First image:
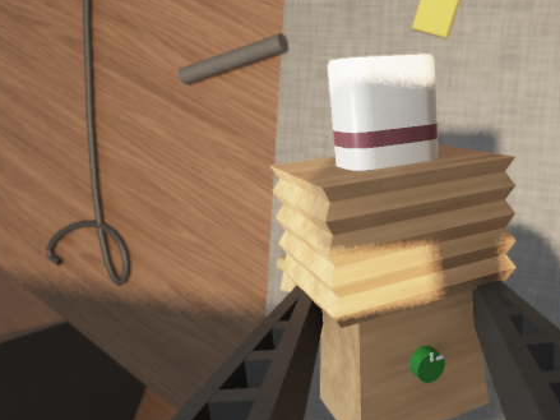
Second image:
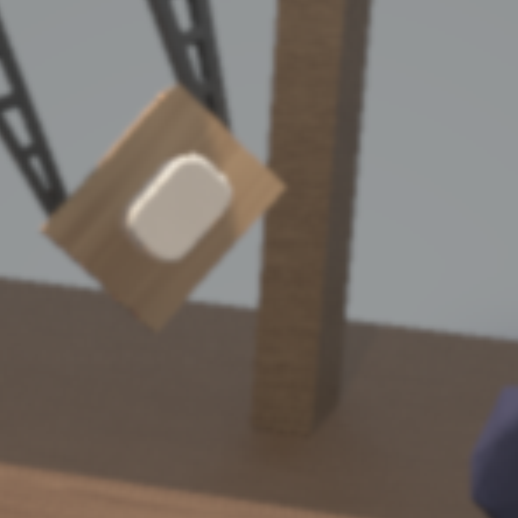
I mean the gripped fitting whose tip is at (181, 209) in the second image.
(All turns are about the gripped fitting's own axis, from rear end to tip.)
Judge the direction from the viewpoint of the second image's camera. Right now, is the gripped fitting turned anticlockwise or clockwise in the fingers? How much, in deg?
Anticlockwise, 27 deg
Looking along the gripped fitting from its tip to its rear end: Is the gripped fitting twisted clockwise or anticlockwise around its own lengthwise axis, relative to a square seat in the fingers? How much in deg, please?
Anticlockwise, 27 deg
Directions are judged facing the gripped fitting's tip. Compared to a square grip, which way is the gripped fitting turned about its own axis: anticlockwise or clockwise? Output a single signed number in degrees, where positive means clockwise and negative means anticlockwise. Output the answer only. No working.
-27
